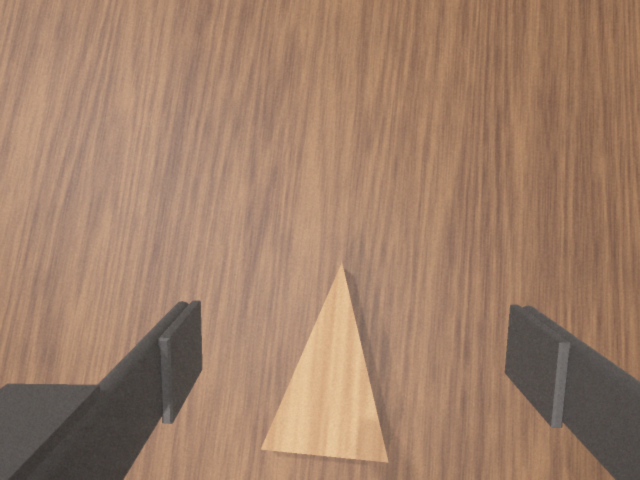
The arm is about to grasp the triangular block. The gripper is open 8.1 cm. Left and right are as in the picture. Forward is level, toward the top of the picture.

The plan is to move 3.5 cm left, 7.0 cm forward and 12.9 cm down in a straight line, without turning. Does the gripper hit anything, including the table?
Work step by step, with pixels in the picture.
Path of the gripper's tip: (354, 337) to (272, 205)
Height above the table: 11.9 cm to -1.0 cm
After 13.6 cm, a finger hits the table at (195, 228).
Answer: Yes
